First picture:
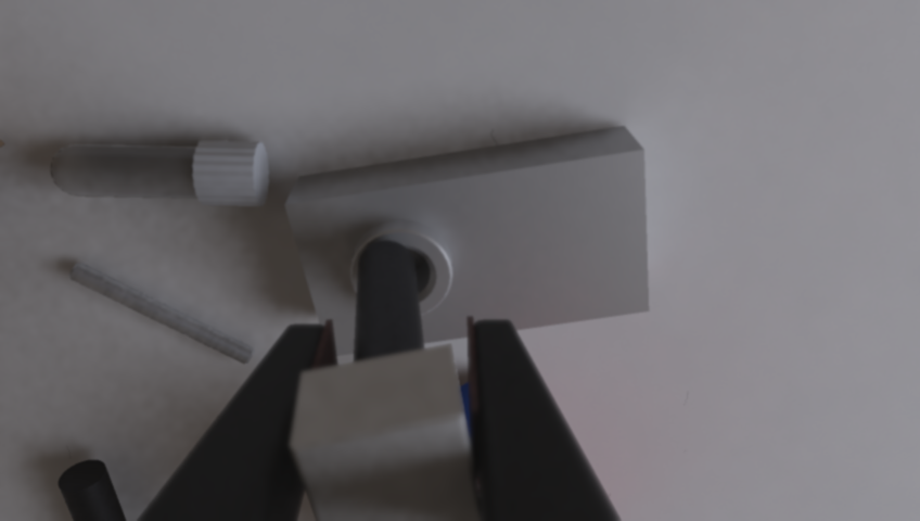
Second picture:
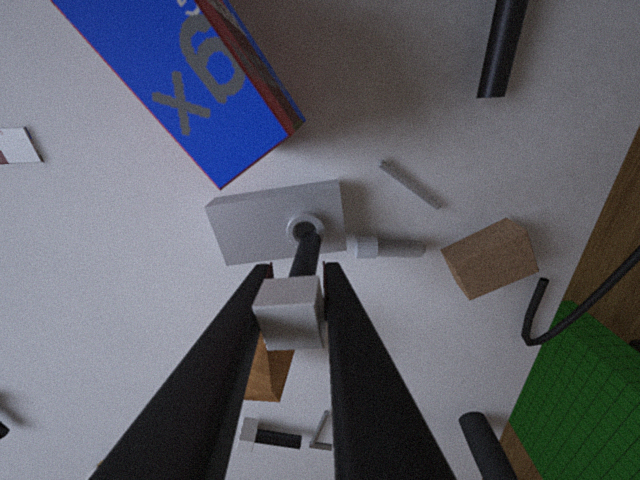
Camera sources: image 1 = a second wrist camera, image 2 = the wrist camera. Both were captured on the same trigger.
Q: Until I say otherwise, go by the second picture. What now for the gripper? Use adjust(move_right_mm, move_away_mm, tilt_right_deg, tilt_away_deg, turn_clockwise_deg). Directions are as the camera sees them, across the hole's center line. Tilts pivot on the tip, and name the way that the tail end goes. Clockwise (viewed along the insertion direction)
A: adjust(-2.8, -3.0, 5, -1, 0)
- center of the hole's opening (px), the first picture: [401, 276]
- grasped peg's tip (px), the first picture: [386, 266]
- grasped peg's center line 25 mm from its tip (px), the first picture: [389, 342]
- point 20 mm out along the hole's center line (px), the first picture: [395, 336]
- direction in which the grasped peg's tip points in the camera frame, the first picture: [-0.11, -0.45, 0.89]
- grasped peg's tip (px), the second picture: [310, 240]
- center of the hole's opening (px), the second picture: [306, 232]
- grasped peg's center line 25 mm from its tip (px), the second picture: [303, 270]
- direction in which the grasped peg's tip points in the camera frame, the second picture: [0.09, -0.47, 0.88]
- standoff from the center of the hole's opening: 2.1 mm
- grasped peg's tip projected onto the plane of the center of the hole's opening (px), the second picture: [311, 238]
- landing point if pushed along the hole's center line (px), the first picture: [387, 260]
